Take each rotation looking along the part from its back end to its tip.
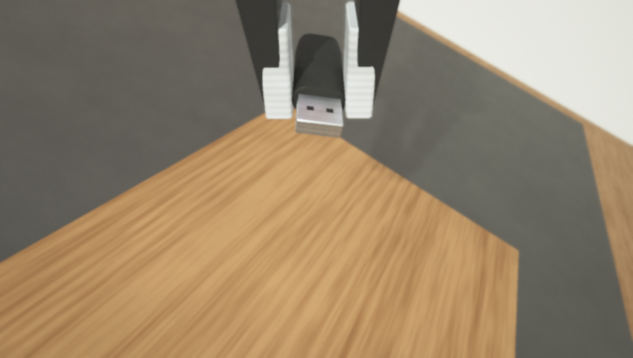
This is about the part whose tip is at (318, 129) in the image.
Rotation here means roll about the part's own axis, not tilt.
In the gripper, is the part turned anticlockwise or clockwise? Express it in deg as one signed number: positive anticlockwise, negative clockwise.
9
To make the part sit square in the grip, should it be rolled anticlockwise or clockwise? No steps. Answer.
clockwise
